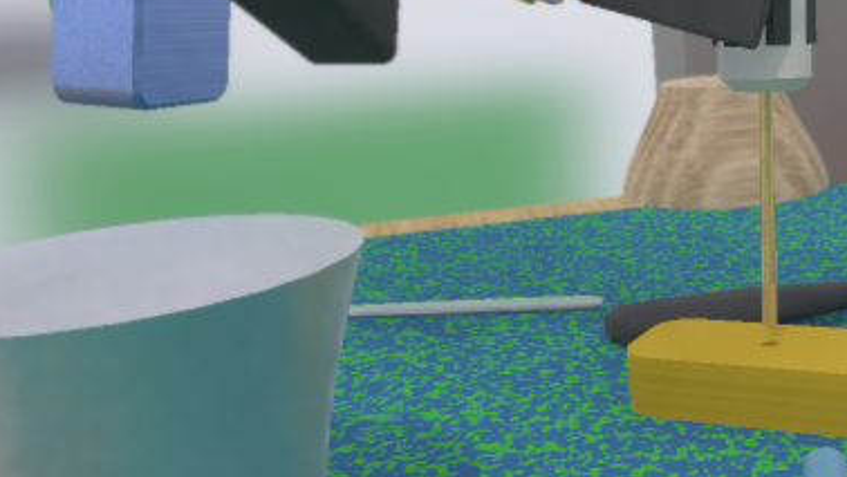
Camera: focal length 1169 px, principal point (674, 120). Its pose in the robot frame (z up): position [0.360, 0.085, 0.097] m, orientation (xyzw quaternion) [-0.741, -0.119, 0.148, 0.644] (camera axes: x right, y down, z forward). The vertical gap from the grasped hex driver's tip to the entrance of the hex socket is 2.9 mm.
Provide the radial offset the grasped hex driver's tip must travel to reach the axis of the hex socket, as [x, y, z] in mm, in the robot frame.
[0.6, -3.1, 0.0]
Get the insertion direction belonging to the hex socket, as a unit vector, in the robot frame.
[0.00, 0.00, -1.00]
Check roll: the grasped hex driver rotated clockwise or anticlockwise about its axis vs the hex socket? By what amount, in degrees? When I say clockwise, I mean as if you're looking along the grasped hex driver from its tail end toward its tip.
Hard to tell from this view: probably between 49° clockwise and 23° anticlockwise. A closer look or another angle would help.
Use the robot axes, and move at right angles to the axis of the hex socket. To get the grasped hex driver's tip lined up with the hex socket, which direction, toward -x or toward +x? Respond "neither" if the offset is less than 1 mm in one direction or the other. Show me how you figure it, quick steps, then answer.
Move to the right ≈ -0.4 mm, along [0.95, 0.31, 0.00]
Move away from the viewer ≈ -3.1 mm, along [-0.31, 0.95, 0.00]
x: -0.4 × 0.95 + -3.1 × -0.31 = 0.6 mm
=> neither
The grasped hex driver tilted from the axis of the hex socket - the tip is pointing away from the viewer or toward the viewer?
Toward
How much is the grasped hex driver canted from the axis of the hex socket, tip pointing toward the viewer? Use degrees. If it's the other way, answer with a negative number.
+3
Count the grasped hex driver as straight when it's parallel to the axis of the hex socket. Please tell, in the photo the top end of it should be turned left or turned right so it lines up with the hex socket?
left
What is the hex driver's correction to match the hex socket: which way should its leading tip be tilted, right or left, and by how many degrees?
Right, 2 degrees
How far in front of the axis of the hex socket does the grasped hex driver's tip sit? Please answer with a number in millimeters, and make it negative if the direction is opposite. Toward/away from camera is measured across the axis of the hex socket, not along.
-3.1
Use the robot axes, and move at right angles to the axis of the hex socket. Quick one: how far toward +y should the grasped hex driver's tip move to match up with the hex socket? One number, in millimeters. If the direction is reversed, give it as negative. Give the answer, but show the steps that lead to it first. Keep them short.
Move to the right ≈ -0.4 mm, along [0.95, 0.31, 0.00]
Move away from the viewer ≈ -3.1 mm, along [-0.31, 0.95, 0.00]
y: -0.4 × 0.31 + -3.1 × 0.95 = -3.1 mm
=> -3.1
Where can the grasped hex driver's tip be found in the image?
(770, 326)
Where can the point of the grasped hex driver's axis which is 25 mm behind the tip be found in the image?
(767, 216)
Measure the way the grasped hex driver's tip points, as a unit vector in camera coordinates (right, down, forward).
[0.03, 1.00, 0.09]
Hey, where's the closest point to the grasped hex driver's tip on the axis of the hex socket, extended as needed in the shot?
(768, 330)
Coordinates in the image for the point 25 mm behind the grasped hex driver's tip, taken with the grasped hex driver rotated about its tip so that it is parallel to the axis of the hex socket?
(763, 217)
